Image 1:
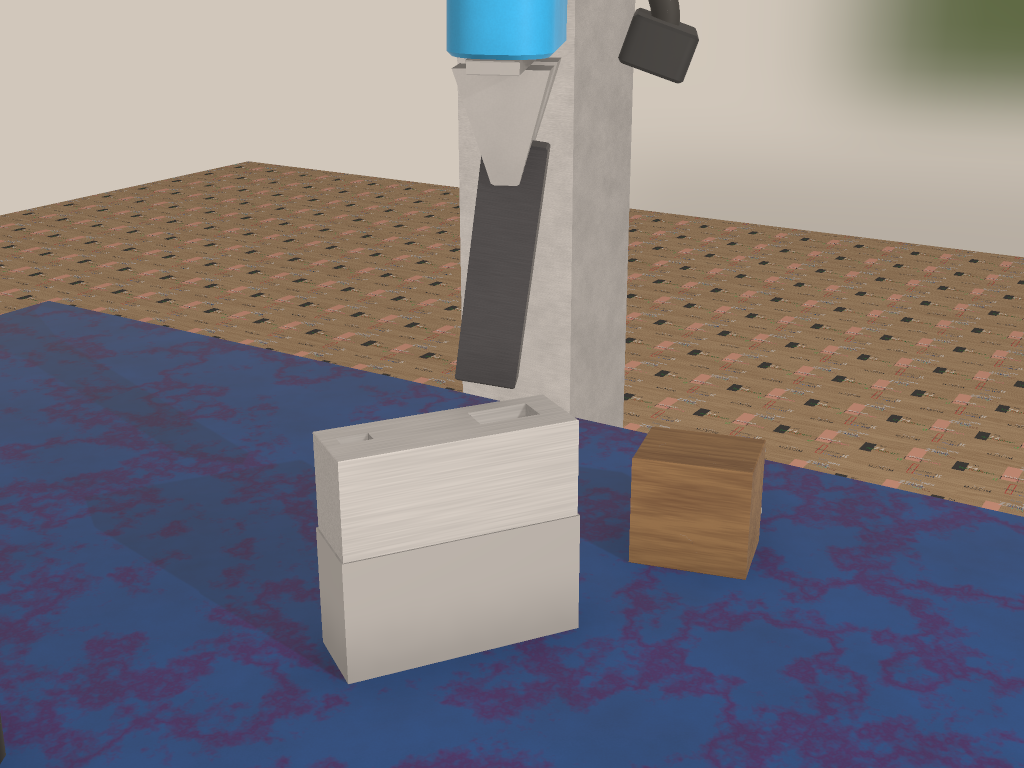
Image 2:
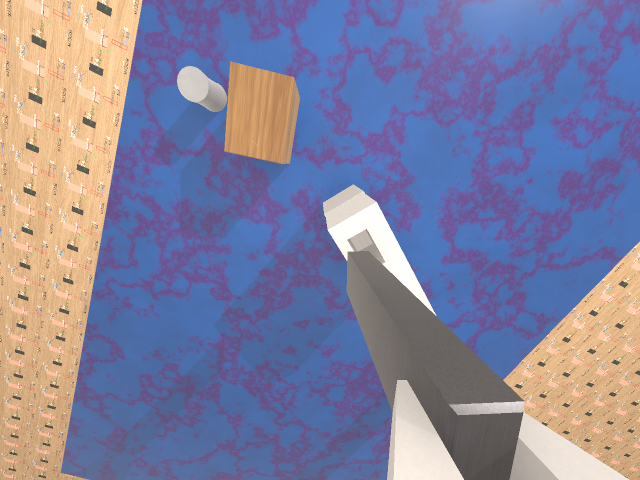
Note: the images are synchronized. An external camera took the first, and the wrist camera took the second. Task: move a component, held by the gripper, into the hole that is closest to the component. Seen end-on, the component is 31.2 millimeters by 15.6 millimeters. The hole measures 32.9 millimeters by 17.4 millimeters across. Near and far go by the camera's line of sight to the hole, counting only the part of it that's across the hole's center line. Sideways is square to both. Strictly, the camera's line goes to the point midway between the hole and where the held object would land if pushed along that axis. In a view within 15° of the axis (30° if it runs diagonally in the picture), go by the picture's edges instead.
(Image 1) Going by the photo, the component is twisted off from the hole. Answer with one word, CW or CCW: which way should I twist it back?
CCW
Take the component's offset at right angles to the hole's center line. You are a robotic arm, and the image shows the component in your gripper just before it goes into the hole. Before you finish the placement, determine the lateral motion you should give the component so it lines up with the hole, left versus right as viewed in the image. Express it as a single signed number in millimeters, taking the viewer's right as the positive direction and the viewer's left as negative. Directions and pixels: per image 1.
+8.7 mm
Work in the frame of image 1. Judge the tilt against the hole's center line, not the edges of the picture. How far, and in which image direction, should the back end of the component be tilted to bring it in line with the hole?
7° to the left
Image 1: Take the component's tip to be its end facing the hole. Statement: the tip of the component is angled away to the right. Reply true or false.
false
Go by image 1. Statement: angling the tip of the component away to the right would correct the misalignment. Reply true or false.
true
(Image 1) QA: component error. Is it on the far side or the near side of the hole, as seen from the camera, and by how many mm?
Far side, 10.6 mm
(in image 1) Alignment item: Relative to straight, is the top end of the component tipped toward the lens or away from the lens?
The top end is tipped 3° toward the lens.
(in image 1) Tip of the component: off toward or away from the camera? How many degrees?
Away, 3°
